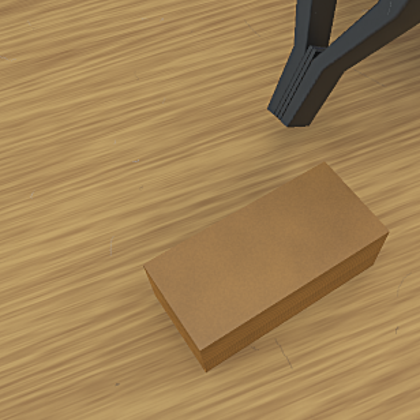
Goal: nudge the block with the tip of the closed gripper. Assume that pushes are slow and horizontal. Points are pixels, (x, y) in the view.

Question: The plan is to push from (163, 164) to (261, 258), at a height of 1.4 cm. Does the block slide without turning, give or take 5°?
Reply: Yes
